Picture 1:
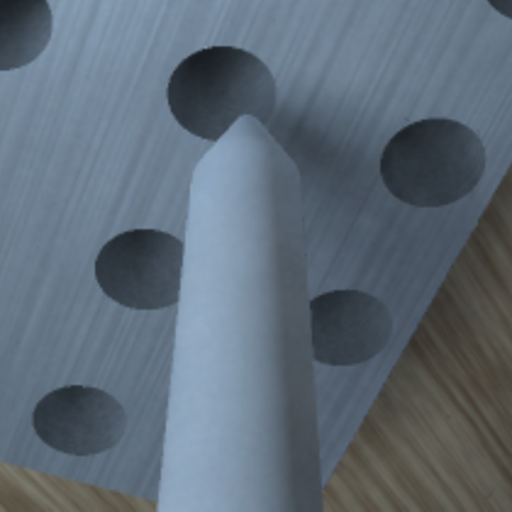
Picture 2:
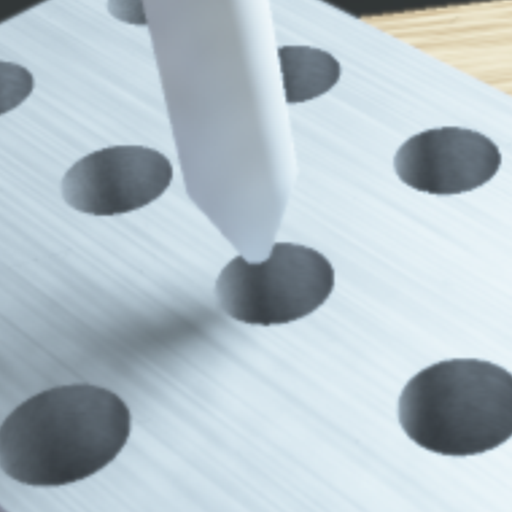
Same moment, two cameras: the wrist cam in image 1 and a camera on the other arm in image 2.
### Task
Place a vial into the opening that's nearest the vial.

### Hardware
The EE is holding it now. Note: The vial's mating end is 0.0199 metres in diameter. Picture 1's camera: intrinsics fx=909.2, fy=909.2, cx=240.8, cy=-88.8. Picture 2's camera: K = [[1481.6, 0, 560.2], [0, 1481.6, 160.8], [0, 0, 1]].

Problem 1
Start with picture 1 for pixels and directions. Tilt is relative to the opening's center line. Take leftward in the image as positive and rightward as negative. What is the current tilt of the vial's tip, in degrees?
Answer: -2°
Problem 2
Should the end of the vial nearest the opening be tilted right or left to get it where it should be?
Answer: left
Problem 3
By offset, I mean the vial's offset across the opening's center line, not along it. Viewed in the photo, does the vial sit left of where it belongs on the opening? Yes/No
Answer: No
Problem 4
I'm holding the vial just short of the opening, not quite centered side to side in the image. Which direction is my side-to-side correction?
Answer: Leftward.
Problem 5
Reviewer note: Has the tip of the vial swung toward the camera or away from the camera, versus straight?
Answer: The tip has swung 3° toward the camera.
